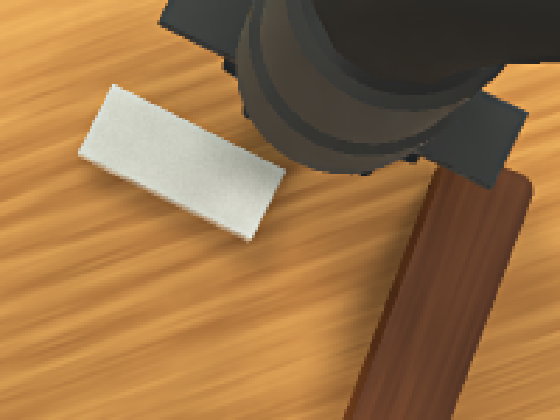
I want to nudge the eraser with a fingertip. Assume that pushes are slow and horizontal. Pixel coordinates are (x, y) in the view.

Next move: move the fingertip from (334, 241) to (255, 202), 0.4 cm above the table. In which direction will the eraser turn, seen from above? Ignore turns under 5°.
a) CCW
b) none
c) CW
b
